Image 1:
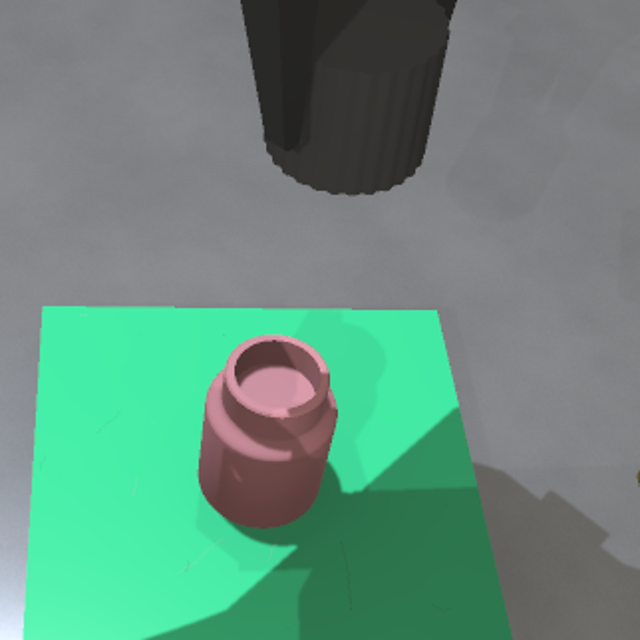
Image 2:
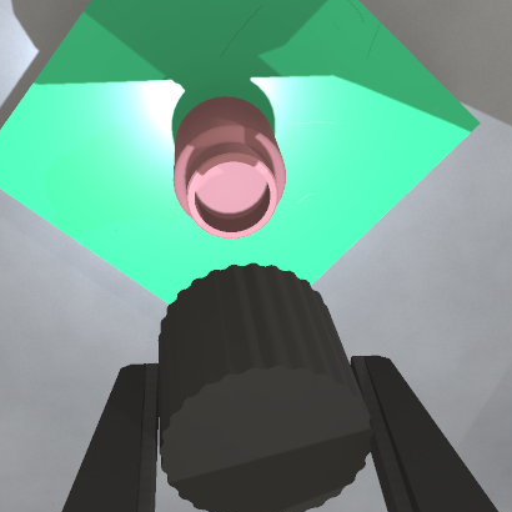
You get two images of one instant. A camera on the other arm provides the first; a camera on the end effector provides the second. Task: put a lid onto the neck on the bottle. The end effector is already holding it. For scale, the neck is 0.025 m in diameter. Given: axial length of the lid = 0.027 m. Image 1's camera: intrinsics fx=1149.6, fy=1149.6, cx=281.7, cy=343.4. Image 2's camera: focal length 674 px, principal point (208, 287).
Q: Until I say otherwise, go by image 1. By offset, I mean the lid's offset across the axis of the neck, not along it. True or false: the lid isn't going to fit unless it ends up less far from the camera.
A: False
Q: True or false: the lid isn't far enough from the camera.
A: True
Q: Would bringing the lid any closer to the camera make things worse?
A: Yes
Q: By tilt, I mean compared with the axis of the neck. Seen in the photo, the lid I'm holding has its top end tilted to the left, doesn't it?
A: Yes
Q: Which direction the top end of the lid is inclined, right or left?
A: It is inclined to the left.
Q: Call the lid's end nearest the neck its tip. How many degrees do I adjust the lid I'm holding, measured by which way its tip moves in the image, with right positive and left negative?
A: -2.8°
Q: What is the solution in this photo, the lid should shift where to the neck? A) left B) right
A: A
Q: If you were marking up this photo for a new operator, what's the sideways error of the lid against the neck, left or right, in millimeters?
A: Right, 4 mm
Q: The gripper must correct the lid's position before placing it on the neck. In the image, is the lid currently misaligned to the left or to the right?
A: To the right
